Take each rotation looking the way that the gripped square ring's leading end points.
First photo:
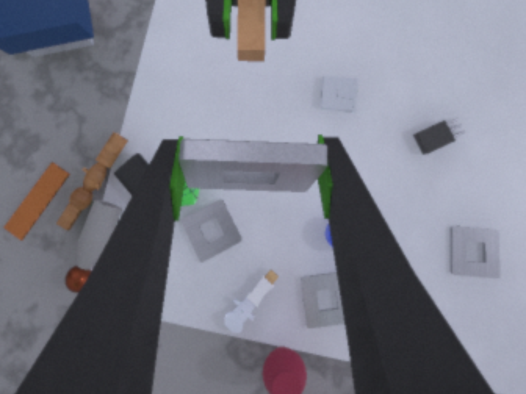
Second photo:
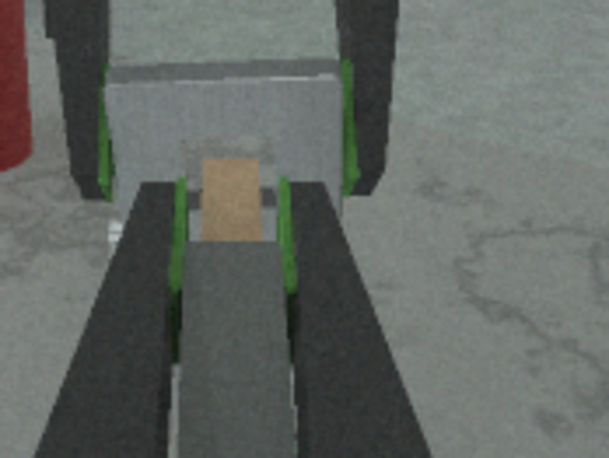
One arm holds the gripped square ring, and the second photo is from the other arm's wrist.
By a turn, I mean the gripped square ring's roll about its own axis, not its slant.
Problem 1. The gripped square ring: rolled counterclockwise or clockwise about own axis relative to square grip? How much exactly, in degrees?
Clockwise, 3°
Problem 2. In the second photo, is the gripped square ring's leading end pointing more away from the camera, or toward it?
Toward
